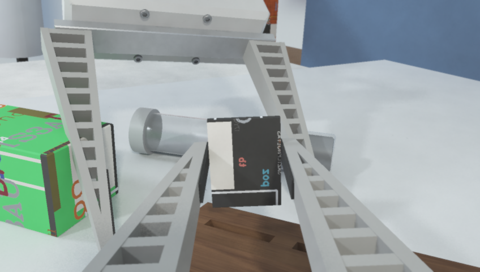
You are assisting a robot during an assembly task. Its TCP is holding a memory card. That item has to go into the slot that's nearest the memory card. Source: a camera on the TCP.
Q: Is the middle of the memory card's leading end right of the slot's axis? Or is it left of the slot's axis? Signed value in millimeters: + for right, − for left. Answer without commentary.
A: 3.3

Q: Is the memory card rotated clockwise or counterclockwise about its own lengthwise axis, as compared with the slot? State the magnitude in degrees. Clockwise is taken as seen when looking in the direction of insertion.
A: Counterclockwise, 31 degrees

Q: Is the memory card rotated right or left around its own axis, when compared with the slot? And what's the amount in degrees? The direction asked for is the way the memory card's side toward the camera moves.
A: Right, 31 degrees

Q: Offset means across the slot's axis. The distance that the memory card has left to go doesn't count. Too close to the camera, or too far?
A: Too far.

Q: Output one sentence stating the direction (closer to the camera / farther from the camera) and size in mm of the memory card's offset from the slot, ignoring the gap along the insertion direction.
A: The memory card is 3.3 mm farther from the camera.

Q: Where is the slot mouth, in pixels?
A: x=238, y=230

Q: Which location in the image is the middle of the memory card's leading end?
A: x=246, y=205

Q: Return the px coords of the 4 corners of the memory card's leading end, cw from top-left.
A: x=212, y=205, x=280, y=202, x=281, y=205, x=212, y=208

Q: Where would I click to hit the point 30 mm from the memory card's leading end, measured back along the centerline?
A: x=243, y=123

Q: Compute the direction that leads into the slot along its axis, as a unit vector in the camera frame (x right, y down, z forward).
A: [0.04, 0.95, 0.31]

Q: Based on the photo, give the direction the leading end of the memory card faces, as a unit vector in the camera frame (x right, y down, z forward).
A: [0.04, 0.95, 0.32]

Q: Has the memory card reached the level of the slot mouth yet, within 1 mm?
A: No

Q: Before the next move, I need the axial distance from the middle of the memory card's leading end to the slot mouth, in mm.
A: 7.7 mm

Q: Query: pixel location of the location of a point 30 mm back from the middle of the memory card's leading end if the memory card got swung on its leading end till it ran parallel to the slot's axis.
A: x=243, y=123

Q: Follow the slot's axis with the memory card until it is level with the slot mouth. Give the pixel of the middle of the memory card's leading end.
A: x=247, y=224
